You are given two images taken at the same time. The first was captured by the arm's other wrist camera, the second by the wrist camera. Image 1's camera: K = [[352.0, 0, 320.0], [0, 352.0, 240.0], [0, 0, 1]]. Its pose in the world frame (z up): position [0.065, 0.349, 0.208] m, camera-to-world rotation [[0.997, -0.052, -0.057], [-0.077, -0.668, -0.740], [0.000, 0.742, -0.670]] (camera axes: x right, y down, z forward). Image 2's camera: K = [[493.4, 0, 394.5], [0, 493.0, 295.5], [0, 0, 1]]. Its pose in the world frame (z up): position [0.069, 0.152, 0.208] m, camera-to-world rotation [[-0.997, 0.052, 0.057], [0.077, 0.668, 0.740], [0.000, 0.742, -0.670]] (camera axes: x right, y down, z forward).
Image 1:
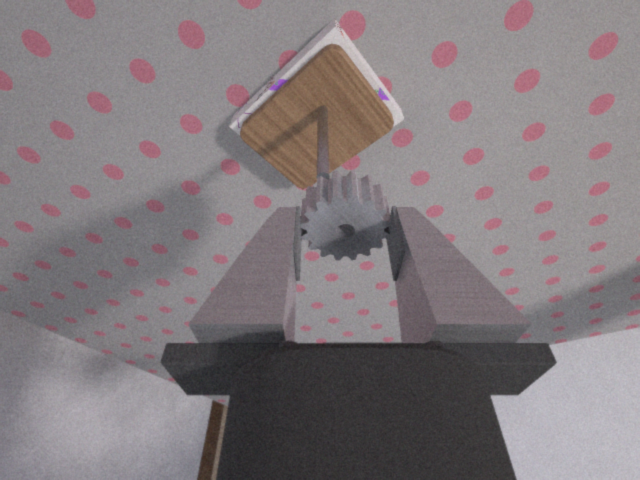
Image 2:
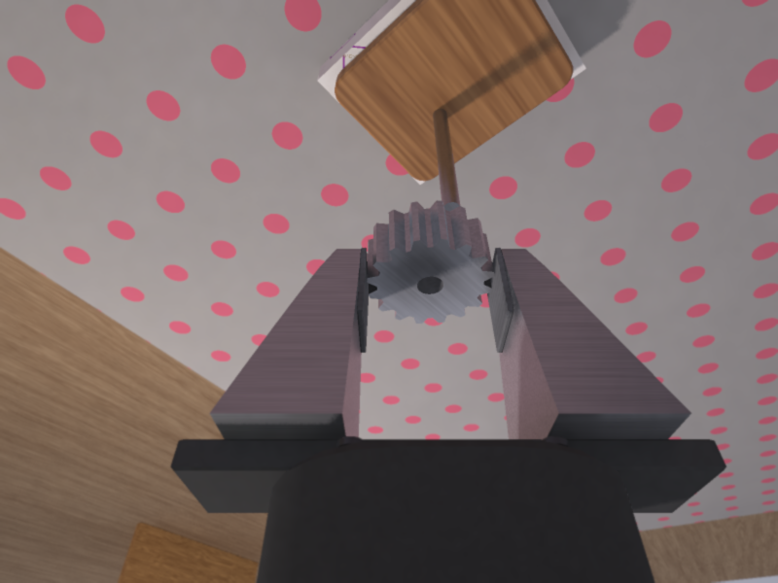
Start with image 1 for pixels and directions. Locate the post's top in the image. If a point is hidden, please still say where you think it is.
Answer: (323,177)
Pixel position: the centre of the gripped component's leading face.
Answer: (344,205)
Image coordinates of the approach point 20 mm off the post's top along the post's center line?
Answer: (323,207)
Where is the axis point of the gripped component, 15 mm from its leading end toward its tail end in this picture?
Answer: (345,230)
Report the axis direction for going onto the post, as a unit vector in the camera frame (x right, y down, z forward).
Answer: [0.00, -0.74, 0.67]
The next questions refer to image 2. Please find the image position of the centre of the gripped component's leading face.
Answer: (427,247)
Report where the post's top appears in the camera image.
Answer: (451,209)
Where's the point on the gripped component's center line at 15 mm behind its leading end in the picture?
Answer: (430,285)
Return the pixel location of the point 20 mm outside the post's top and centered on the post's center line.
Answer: (456,252)
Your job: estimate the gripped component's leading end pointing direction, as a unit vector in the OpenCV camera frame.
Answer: [-0.02, -0.76, 0.64]
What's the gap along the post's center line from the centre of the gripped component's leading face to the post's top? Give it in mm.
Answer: 18.1 mm
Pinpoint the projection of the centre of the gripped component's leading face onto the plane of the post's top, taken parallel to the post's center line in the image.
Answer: (424,208)
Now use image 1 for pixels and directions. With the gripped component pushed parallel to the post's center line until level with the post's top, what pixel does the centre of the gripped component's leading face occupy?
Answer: (342,178)
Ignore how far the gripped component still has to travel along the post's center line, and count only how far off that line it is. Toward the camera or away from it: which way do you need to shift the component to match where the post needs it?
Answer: Toward
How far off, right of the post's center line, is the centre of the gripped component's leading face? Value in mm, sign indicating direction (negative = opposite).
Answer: 8.6
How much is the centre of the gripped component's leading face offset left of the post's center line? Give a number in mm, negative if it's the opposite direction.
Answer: -8.6
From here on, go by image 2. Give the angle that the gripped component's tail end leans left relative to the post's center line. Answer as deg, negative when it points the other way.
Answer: -1
